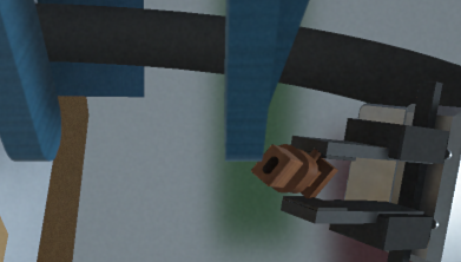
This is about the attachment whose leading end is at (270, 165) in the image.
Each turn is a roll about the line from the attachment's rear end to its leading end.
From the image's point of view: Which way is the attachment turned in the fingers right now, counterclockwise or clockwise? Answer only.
Clockwise
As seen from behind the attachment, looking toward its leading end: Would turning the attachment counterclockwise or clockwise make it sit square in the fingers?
Clockwise
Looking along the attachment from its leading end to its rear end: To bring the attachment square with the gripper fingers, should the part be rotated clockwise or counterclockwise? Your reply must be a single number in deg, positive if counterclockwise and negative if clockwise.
29
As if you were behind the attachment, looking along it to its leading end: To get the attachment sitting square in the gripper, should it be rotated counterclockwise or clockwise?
Clockwise
